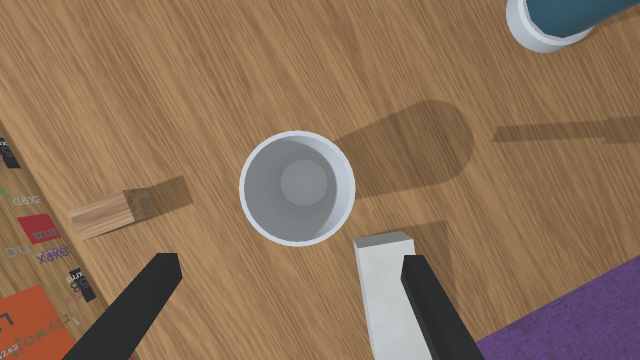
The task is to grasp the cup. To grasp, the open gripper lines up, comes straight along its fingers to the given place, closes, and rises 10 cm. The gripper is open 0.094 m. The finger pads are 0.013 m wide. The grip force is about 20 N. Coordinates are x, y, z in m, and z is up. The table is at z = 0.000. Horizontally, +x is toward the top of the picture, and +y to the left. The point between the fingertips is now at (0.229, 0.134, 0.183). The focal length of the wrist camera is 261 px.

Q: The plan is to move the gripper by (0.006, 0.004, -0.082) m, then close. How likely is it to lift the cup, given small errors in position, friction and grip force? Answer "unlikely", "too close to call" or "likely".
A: too close to call

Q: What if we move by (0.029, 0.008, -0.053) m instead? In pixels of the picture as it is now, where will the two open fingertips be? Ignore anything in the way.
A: (210, 187) and (361, 189)

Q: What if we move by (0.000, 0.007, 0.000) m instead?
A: (164, 264) and (385, 266)

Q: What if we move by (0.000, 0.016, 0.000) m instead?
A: (142, 264) and (364, 266)

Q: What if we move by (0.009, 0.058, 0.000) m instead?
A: (41, 242) and (266, 244)

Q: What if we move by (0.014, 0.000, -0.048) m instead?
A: (221, 213) and (376, 214)

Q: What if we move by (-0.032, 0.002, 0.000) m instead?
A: (177, 339) and (396, 340)

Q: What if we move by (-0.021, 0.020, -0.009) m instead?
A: (149, 302) and (352, 303)

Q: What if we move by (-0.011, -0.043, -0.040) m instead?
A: (291, 259) and (453, 260)
